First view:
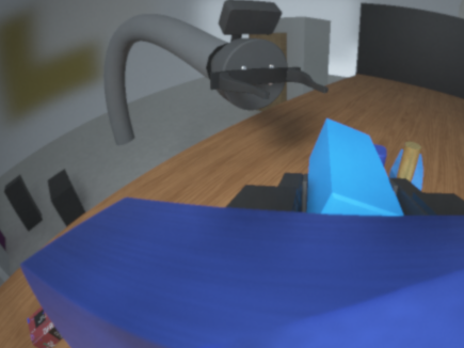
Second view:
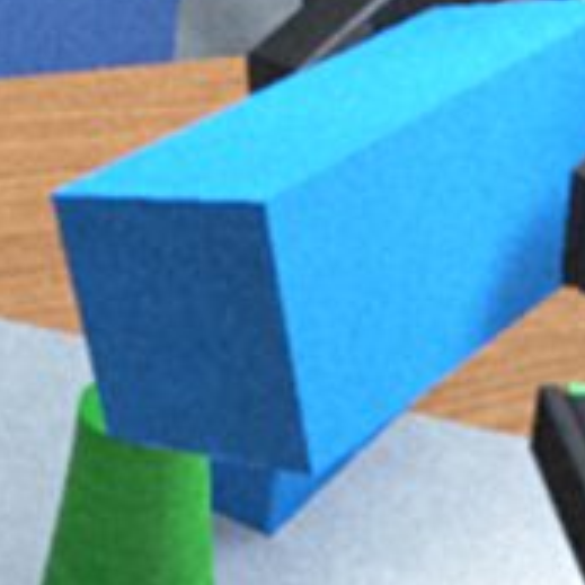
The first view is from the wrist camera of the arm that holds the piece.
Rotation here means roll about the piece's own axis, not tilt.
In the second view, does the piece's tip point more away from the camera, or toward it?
Toward

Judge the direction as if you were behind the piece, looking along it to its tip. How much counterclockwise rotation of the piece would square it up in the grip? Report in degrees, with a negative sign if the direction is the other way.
19.1
